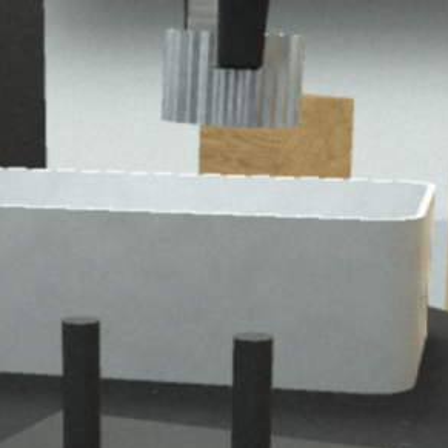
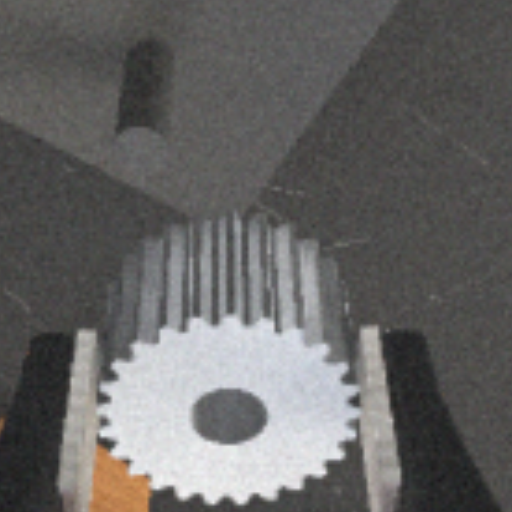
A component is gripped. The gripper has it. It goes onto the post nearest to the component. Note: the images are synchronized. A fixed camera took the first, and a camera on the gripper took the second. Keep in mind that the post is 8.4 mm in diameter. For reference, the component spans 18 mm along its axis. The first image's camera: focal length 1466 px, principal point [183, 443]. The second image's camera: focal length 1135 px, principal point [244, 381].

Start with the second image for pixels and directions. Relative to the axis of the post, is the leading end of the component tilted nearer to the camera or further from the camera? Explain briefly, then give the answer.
Leading end at [227, 309]
10 mm back along its center line: [228, 366]
If it were straight, that would be at [227, 364]
The difference has a component of 2.6 px further from the camera
At about 6.77 px/mm, that's 2.6 / 6.77 = 0.4 mm
Its rear end leans asin(0.4 / 10) = 2° that way, so its leading end points nearer to the camera
Final answer: nearer

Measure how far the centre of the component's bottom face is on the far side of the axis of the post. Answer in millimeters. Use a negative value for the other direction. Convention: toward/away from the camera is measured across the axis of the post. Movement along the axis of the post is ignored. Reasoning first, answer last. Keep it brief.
The second image: leading end at [227, 309], post at [140, 152]
The first image: leading end at [230, 122], post at [253, 336]
Let g be the gap along the axis, d the offset away from the second image's camera, and s the offset to the right in the second image
s ≈ 12.8 mm
In the second image it looks 17.0 mm out along the axis: 0.5 g + 0.86 d - 0.06 s = 17.0
In the first image it looks 44.2 mm out along the axis: 0.98 g + 0.03 d + 0.21 s = 44.2
Solving: g = 42.5 mm, d = -4.0 mm
Final answer: -4.0
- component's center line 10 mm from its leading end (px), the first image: [232, 73]
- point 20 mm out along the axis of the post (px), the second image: [132, 226]
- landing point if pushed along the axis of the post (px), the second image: [227, 133]
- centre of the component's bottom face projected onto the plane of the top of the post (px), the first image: [226, 323]
